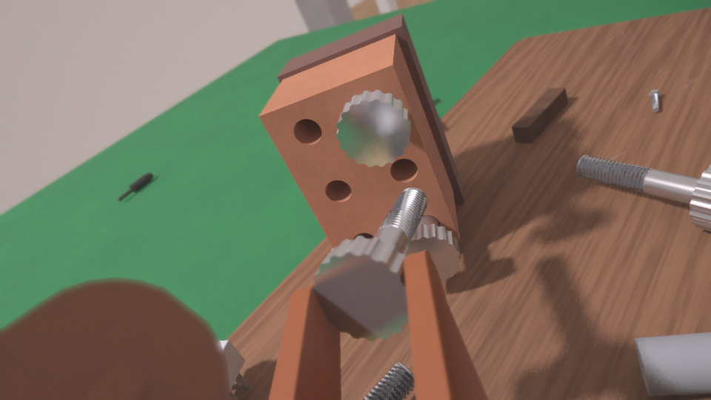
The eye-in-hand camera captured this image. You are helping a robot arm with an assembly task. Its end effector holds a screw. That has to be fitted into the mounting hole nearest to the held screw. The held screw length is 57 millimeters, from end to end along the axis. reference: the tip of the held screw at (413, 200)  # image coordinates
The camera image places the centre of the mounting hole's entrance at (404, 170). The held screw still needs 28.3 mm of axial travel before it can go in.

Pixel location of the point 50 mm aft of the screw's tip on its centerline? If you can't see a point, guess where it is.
(369, 281)
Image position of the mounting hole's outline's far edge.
(404, 182)
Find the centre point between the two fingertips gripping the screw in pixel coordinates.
(369, 279)
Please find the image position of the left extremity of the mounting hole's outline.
(390, 170)
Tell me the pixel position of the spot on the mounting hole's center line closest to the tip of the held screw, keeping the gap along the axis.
(403, 212)
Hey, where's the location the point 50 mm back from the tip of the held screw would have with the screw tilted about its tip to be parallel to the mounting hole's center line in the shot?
(415, 313)
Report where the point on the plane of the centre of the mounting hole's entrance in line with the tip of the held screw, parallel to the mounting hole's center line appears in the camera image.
(413, 159)
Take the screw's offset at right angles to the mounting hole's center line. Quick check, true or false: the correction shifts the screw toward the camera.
False
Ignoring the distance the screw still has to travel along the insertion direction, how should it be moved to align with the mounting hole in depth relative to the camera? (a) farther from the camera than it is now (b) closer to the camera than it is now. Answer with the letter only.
a
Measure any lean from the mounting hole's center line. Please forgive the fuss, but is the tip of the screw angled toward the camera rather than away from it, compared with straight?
No
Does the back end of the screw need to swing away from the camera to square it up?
Yes
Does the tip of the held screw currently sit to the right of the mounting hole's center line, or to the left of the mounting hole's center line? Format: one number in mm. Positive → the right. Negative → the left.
3
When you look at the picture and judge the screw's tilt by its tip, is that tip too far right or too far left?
The tip is too far right.
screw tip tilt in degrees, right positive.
13
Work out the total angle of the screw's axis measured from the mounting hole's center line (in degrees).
16 degrees
